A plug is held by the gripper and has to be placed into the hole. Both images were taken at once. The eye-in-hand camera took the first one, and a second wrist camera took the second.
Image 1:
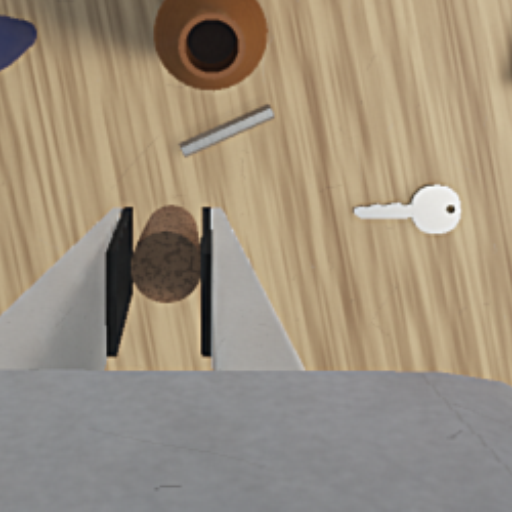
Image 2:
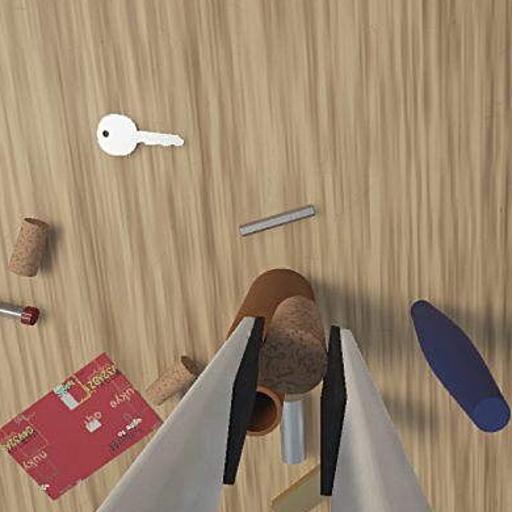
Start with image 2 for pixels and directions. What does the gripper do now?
Move the plug 6.9 mm left and 41.3 mm away from the camera. Then slide it straight in.
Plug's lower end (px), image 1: [171, 231]
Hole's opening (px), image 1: [211, 46]
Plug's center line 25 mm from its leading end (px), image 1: [167, 262]
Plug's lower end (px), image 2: [297, 318]
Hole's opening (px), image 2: [254, 411]
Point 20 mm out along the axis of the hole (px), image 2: [247, 443]
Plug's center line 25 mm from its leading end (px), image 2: [293, 356]
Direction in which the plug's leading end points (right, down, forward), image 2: [0.00, -0.24, 0.97]
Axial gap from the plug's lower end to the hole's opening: 28.1 mm
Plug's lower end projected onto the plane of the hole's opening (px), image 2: [300, 292]
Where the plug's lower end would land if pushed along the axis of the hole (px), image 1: [175, 200]
